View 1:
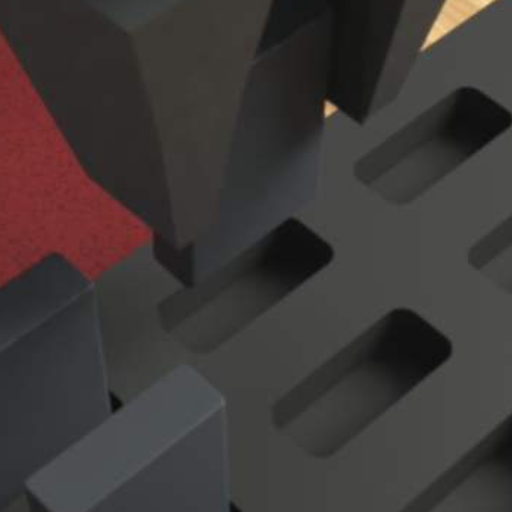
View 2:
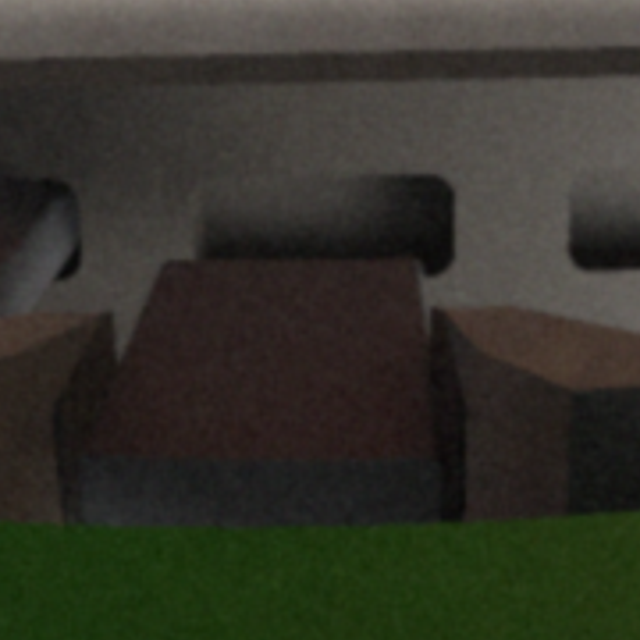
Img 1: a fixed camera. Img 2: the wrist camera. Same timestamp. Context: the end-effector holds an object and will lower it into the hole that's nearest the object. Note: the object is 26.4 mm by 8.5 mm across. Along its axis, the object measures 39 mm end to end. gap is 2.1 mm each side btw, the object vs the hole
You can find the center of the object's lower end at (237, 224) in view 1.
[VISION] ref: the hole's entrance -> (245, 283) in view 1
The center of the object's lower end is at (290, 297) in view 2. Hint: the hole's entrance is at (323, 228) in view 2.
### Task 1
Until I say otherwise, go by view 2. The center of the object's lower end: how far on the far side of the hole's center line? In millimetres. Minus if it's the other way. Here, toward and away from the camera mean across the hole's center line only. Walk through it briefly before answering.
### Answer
View 2: leading end at (290, 297), hole at (323, 228)
View 1: leading end at (237, 224), hole at (245, 283)
Let g be the gap along the axis, d the offset away from view 2's camera, and s the offset to the right in view 2
s ≈ -2.8 mm
In view 2 it looks 7.2 mm out along the axis: 0.29 g + 0.96 d + 0.03 s = 7.2
In view 1 it looks 8.6 mm out along the axis: 0.62 g - 0.63 d + 0.46 s = 8.6
Solving: g = 18.1 mm, d = 2.1 mm
So: 2.1
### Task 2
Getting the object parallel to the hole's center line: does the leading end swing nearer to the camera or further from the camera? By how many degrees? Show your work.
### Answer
Leading end at (290, 297)
30 mm back along its center line: (268, 446)
If it were straight, that would be at (275, 427)
The difference has a component of 20.0 px further from the camera
At about 11.25 px/mm, that's 20.0 / 11.25 = 1.8 mm
Its back end leans asin(1.8 / 30) = 3° that way, so its leading end points nearer to the camera
So: Further, 3°
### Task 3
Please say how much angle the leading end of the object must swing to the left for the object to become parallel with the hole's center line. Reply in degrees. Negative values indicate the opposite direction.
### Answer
1
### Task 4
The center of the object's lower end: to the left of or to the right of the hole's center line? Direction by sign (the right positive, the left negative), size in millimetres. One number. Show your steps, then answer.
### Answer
Leading end at (290, 297), hole at (323, 228)
Gap along the axis ≈ 18.2 mm
Pushed straight in, it lands at (297, 244)
Its miss has a component of 24.5 px to the left
Scale that way ≈ 8.65 px/mm
Offset = 24.5 / 8.65 = 2.8 mm
So: -2.8
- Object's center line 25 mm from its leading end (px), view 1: (239, 111)
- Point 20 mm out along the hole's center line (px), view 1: (243, 198)
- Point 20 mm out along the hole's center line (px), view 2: (320, 285)
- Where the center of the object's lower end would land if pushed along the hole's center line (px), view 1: (239, 300)
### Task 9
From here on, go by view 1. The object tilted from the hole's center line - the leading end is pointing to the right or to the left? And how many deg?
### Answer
Left, 1°
